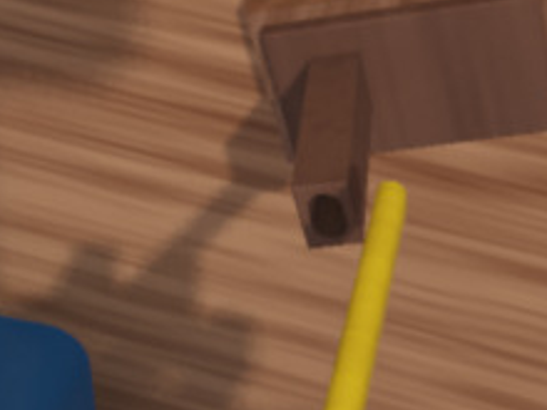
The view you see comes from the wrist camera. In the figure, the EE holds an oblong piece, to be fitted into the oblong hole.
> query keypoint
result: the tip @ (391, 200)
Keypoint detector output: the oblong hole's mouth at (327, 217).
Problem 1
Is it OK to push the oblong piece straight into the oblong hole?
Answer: No. Tilt the oblong piece's back end 7.2 degrees to the right and 2.1 degrees nearer to the camera, pivoting on its tip. Turn it 13.1 degrees anticlockwise, as seen from its back end. Shift the oblong piece 8.8 mm to the left and 11.4 mm further from the camera. Then slide it straight in.
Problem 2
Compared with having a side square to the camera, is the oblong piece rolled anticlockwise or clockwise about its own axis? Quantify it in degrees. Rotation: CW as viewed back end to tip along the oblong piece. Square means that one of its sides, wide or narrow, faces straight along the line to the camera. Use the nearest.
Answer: 8.2 degrees anticlockwise
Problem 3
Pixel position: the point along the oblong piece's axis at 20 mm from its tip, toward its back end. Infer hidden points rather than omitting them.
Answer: (366, 313)
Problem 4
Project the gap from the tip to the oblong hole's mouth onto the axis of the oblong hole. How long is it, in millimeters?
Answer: 8.6 mm
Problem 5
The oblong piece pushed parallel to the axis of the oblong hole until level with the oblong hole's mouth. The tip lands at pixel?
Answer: (393, 159)
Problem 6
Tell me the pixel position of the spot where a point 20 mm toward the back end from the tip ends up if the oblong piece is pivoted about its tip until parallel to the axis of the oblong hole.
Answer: (387, 312)
